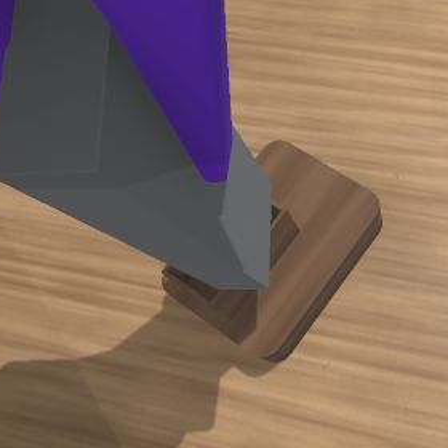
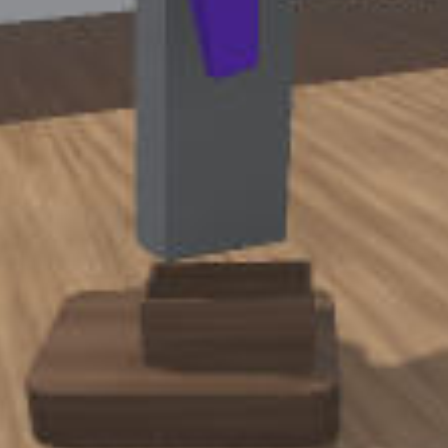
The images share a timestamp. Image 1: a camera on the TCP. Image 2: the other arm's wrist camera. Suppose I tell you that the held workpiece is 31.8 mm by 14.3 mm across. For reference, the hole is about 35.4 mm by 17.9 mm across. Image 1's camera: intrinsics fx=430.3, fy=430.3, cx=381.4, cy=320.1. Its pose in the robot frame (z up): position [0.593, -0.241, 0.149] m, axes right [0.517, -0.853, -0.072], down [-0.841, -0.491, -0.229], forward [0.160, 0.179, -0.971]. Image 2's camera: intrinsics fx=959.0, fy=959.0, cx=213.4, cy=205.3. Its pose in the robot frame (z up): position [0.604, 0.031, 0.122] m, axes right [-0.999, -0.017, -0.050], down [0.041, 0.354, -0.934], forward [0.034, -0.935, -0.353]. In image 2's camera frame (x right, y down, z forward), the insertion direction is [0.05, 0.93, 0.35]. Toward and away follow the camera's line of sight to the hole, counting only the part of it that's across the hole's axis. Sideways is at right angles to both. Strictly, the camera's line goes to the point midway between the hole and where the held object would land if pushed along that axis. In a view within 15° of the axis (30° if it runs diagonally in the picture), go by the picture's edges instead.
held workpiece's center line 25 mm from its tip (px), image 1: (207, 200)
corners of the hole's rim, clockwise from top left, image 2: (155, 265), (306, 262), (308, 297), (144, 299)
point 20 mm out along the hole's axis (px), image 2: (224, 196)
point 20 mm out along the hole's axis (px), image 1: (191, 209)
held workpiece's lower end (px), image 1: (246, 236)
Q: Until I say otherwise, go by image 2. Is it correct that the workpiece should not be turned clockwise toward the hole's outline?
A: No
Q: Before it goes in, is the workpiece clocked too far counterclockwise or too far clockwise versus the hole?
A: counterclockwise
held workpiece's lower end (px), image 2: (211, 242)
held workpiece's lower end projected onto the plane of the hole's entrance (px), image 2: (213, 265)
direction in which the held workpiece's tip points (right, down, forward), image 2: [-0.02, 0.96, 0.29]
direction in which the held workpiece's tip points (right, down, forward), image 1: [0.05, 0.14, 0.99]
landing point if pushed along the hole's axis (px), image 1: (253, 244)
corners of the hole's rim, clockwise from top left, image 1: (237, 182), (281, 210), (209, 302), (166, 271)
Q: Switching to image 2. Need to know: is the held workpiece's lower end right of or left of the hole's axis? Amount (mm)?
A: 3 mm left
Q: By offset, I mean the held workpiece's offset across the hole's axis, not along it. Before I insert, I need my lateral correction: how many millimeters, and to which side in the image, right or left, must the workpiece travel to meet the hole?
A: 3 mm, right
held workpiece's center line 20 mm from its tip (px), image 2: (213, 158)
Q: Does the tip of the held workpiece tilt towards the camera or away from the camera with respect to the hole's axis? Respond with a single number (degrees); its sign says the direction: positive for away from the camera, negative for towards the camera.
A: -4
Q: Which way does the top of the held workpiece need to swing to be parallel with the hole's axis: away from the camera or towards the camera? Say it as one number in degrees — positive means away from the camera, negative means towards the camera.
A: -4
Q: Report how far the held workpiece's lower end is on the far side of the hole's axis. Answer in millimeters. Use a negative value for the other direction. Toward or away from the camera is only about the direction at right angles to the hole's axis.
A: 9
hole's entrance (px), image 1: (224, 240)
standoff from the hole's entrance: 6 mm
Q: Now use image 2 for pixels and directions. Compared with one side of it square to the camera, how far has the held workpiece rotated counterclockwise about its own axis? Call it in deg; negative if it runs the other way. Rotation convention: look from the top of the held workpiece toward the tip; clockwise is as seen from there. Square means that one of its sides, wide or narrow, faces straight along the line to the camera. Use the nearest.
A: 31
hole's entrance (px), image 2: (228, 280)
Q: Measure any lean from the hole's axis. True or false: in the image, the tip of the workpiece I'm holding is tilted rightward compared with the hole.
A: False
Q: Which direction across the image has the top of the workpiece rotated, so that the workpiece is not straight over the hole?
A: Right
